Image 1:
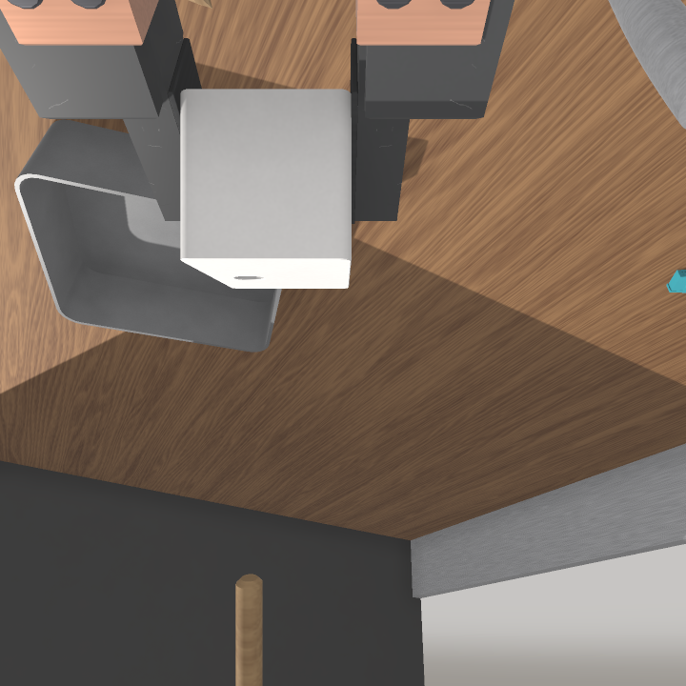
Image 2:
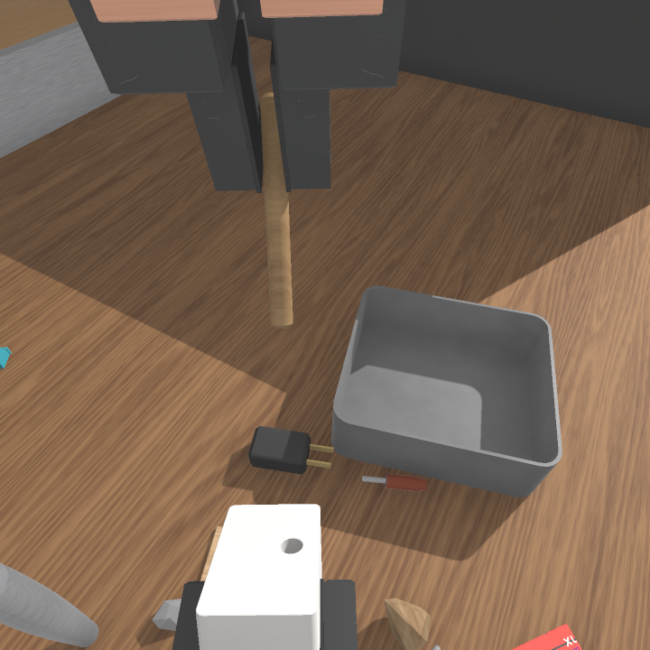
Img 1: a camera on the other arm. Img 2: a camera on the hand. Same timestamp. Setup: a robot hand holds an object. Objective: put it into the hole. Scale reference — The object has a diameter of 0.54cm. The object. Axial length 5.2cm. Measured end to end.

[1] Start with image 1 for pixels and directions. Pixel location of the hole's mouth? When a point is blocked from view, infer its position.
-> (249,278)
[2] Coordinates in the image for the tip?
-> (249,577)
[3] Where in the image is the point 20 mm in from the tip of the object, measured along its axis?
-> (249,674)
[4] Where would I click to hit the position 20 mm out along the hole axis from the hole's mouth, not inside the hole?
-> (249,374)
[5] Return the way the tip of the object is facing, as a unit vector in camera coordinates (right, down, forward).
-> [0.00, -1.00, 0.00]
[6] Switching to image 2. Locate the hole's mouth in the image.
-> (291,545)
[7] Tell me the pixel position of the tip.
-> (282,327)
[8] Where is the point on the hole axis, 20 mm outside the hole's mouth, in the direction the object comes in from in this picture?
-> (288,481)
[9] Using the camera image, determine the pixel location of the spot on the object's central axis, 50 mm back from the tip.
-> (272,105)
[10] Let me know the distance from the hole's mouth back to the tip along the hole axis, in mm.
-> 62 mm
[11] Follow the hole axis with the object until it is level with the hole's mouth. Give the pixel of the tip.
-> (291,544)
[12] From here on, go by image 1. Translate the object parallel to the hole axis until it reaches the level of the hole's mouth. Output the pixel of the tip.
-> (249,278)
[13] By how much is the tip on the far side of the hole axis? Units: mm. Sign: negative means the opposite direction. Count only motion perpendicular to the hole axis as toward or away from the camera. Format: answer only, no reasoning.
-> 0
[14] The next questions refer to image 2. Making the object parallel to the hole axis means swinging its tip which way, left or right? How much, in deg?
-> 0.0°
